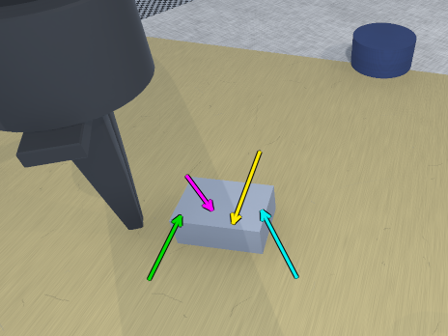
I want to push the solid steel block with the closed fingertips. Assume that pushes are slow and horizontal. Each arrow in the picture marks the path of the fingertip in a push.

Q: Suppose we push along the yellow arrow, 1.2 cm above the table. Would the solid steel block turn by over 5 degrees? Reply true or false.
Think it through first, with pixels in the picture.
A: The push goes from (259, 152) to (233, 222).
In the picture, it goes mostly down.
The center of mass is at (226, 214). Projected to the push's height, it's at (225, 210).
The push's line passes right of the center of mass.
Pushing down, right of the center of mass, turns it clockwise.
Answer: true
